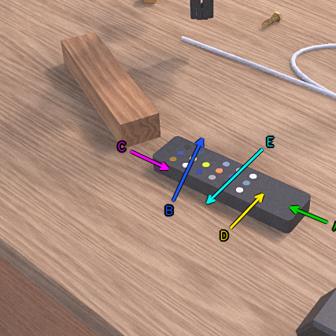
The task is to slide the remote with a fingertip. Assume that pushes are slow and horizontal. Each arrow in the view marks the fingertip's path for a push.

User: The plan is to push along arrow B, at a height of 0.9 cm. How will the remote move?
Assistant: It slides, and turns clockwise by about 40° (seen from above).
